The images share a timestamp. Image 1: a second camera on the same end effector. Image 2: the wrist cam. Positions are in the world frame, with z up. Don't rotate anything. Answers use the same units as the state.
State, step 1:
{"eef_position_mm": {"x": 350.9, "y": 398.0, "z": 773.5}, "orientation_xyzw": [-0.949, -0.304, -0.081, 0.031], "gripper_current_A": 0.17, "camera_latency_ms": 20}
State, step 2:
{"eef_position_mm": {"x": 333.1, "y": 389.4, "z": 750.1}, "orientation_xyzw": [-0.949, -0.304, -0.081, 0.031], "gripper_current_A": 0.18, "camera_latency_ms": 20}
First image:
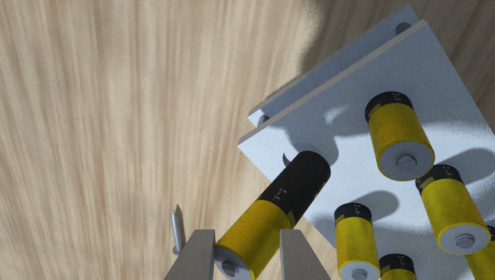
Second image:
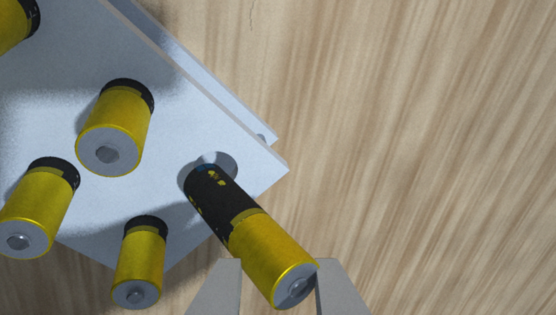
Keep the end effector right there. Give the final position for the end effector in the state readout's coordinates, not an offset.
{"x": 333.1, "y": 389.4, "z": 750.1}

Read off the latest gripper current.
0.18 A

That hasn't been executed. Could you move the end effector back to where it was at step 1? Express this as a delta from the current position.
{"x": 17.8, "y": 8.6, "z": 23.4}

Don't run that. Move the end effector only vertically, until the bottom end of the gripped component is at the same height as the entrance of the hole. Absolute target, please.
{"x": 333.1, "y": 389.4, "z": 744.9}
